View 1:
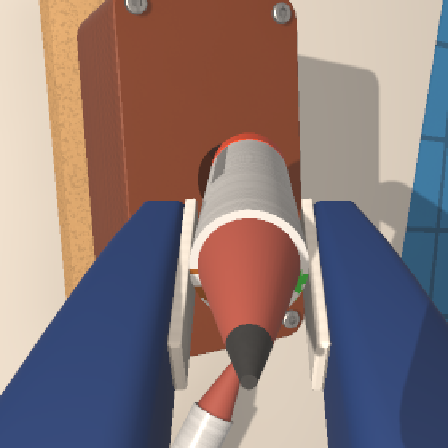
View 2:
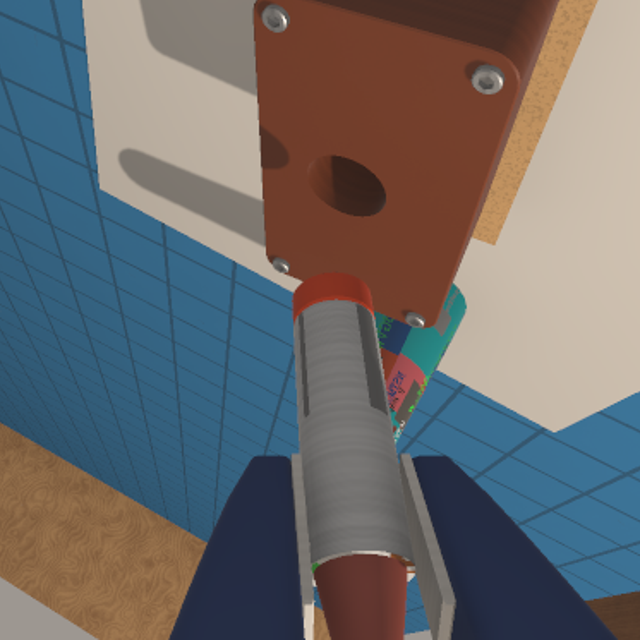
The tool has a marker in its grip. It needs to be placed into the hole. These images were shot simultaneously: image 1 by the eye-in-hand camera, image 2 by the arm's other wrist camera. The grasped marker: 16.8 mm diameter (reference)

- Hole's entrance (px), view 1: (231, 179)
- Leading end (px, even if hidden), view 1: (249, 168)
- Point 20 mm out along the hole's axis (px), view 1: (266, 181)
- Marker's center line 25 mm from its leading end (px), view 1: (249, 200)
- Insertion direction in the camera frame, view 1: [-0.46, -0.12, 0.88]
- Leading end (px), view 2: (331, 296)
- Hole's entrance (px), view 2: (345, 187)
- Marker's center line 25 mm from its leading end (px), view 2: (341, 395)
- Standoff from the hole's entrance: 26.5 mm
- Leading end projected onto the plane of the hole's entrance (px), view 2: (376, 208)
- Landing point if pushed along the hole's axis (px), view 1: (203, 167)

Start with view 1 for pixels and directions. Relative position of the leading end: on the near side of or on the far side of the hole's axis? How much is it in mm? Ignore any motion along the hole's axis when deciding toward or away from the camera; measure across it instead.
8.3 mm to the near side

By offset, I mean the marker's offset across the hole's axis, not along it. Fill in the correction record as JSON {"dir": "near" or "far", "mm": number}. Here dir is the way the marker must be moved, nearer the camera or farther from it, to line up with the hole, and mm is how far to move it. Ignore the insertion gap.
{"dir": "far", "mm": 8.3}

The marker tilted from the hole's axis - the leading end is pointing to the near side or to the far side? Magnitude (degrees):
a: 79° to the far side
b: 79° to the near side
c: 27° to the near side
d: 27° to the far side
d

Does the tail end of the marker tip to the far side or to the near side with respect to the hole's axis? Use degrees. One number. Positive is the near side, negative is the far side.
27

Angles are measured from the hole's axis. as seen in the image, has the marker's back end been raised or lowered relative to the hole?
it's been lowered.

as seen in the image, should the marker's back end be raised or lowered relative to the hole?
it should be raised.

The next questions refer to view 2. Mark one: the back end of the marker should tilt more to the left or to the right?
left

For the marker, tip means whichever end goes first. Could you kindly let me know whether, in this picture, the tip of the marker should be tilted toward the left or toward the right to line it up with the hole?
The tip should be tilted toward the right.
